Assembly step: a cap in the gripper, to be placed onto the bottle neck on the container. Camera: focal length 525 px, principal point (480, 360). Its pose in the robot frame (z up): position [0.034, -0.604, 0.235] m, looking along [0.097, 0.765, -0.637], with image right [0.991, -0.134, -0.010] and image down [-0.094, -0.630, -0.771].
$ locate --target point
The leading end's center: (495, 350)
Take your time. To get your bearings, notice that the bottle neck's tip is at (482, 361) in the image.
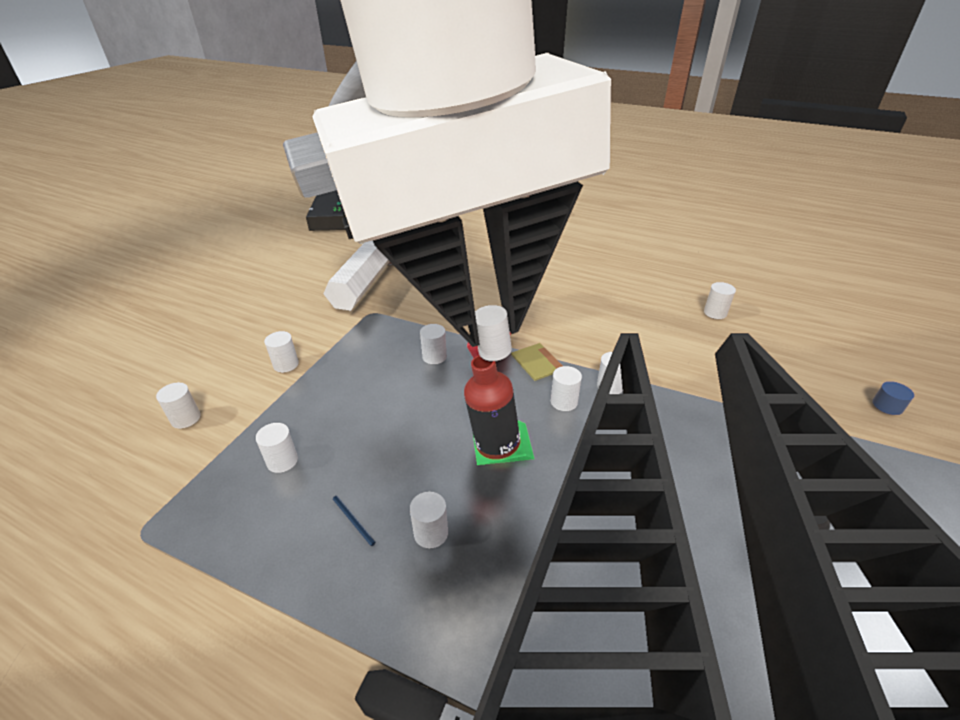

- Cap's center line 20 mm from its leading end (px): (490, 319)
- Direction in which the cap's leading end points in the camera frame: [0.15, 0.75, 0.64]

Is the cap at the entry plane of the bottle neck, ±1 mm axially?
Yes
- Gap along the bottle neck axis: 0.1 mm
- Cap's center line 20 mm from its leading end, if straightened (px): (490, 319)

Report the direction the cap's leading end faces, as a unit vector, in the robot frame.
[0.14, 0.00, -0.99]

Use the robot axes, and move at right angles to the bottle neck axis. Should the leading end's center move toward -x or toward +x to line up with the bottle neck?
-x

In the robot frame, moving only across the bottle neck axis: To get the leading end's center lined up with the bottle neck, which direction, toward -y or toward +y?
-y

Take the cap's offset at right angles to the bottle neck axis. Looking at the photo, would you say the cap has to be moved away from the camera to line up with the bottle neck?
No

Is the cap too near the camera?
No

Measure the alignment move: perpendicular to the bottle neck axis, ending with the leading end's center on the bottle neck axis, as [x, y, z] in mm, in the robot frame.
[-7.5, -7.0, -1.0]

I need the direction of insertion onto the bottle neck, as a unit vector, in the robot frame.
[0.14, 0.00, -0.99]
